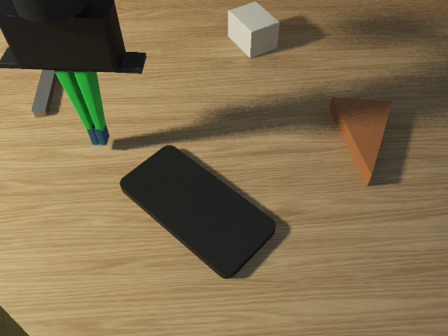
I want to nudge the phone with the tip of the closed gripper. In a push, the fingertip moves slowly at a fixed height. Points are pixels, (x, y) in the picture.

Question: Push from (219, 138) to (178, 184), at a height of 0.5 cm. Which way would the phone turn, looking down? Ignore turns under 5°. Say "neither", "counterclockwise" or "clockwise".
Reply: counterclockwise
